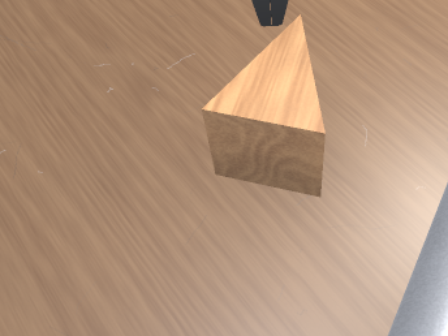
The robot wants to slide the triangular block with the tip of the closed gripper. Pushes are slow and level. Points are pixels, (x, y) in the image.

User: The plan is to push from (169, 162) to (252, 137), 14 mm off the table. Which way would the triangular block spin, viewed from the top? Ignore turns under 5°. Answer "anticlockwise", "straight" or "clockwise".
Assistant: anticlockwise
